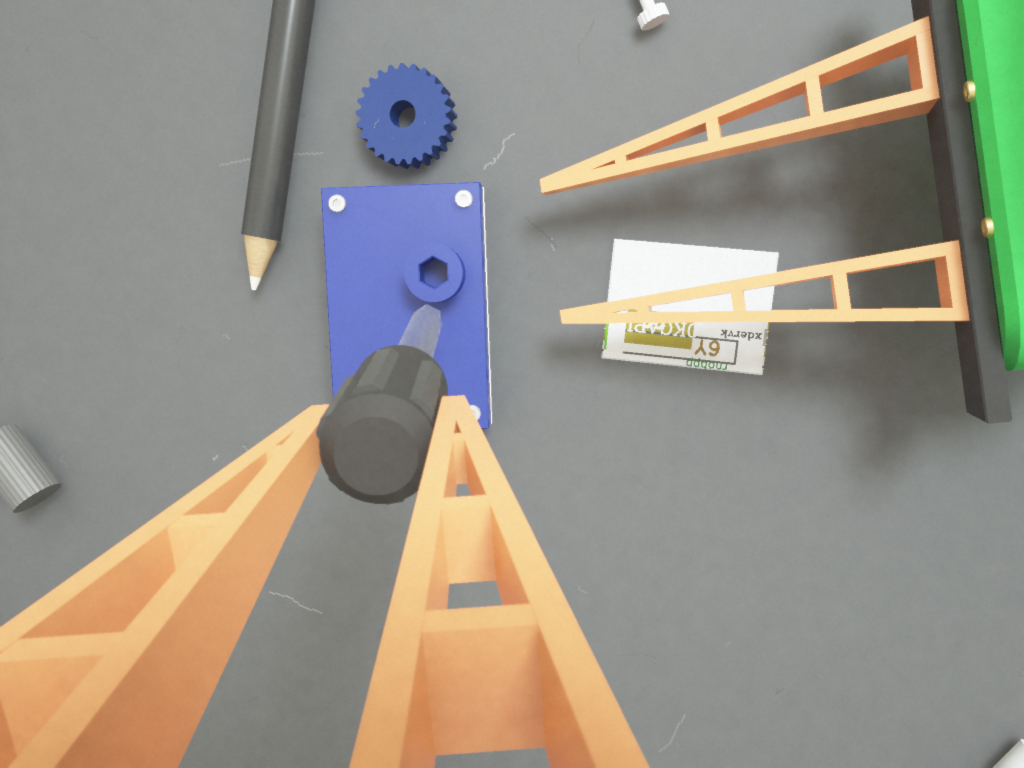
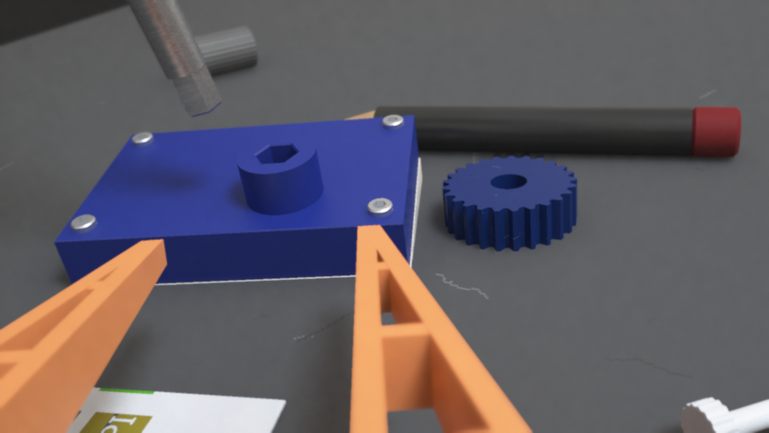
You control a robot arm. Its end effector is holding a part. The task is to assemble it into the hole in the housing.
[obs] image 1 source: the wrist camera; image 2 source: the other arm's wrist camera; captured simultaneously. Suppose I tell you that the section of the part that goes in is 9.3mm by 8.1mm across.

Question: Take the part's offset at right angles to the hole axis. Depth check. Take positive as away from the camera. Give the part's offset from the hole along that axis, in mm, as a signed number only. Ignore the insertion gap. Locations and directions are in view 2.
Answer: +5

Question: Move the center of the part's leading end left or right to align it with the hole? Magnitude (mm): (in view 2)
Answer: Right, 13 mm

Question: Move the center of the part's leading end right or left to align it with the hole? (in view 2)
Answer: Right
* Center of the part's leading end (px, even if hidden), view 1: (427,318)
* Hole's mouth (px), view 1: (433,272)
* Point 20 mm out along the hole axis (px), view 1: (424,270)
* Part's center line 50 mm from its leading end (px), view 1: (412,359)
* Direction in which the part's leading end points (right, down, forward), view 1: [-0.03, -0.28, 0.96]
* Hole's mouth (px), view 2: (276,153)
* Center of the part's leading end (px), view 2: (204,107)
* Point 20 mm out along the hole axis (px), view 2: (258,73)
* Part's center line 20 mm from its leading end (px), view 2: (165,27)
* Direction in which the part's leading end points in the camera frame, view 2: [0.30, 0.78, 0.56]
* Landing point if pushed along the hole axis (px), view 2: (217,155)
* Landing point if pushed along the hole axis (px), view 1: (433,317)

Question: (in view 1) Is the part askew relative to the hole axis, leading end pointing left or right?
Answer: Left

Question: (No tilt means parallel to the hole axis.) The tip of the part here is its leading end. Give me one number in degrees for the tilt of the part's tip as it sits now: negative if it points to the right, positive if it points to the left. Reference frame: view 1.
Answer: +3°

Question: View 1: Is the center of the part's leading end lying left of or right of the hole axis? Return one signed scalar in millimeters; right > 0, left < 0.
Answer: 0

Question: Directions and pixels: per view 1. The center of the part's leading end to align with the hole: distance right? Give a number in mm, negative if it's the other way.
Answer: 0
